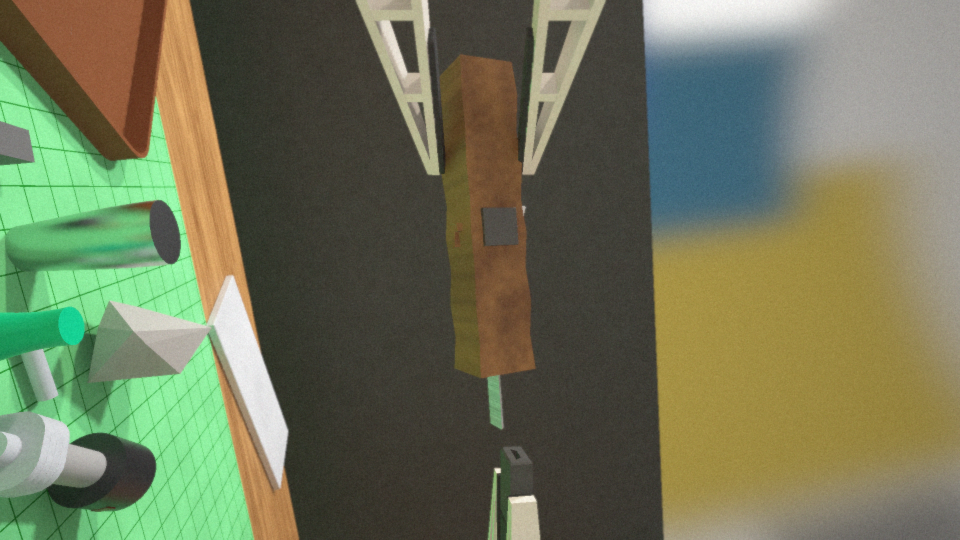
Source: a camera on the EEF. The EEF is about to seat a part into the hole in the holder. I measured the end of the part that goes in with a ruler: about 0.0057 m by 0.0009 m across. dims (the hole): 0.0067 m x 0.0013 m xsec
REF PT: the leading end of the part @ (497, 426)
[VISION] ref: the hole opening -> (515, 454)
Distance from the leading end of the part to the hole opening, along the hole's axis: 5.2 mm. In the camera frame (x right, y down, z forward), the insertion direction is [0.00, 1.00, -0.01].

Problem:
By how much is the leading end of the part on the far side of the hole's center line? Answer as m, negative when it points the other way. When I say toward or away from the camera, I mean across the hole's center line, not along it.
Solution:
0.0034

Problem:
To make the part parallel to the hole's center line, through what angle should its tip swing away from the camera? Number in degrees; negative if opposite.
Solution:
-1

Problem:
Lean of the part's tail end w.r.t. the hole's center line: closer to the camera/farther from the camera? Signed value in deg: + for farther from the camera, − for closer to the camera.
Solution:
-1

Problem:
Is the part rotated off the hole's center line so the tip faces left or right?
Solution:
Right

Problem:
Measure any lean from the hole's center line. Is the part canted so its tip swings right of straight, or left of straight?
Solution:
Right

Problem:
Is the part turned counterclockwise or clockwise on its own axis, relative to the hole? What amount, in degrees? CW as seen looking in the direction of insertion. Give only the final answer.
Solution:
17 degrees counterclockwise

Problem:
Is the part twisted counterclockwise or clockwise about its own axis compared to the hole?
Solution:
Counterclockwise

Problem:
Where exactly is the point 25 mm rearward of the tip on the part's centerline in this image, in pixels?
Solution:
(490, 319)

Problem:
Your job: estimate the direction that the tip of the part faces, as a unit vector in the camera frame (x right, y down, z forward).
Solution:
[0.07, 1.00, 0.00]

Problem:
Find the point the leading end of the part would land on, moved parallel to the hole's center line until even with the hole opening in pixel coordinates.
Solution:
(497, 448)
